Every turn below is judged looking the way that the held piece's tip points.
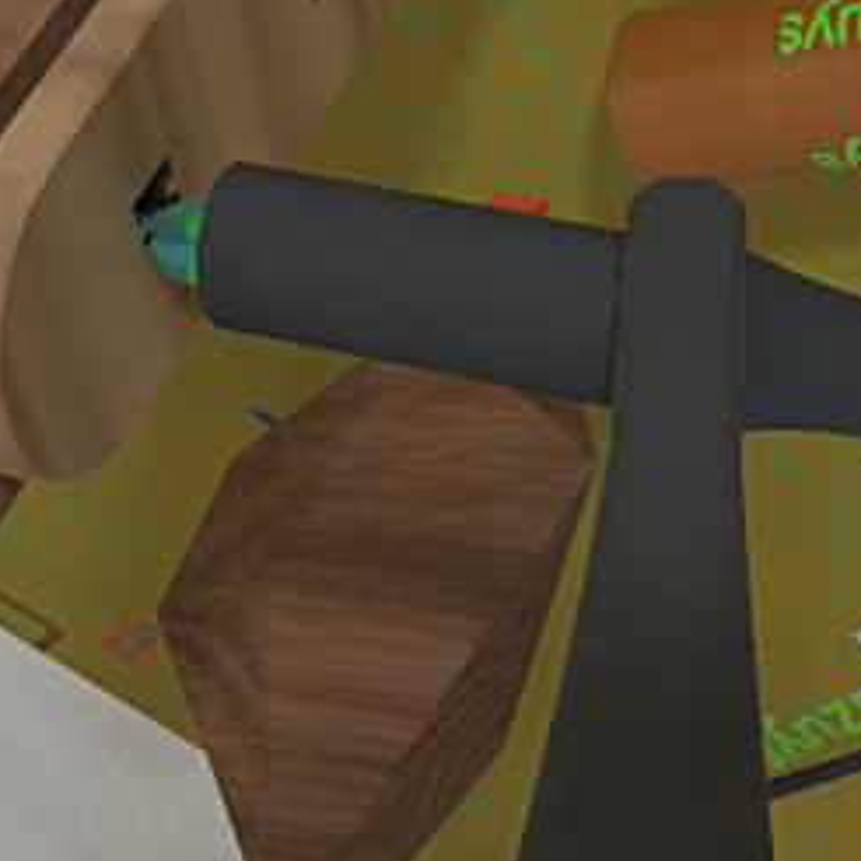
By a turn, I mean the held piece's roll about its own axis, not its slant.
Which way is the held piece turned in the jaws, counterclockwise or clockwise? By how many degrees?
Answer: Clockwise, 24 degrees
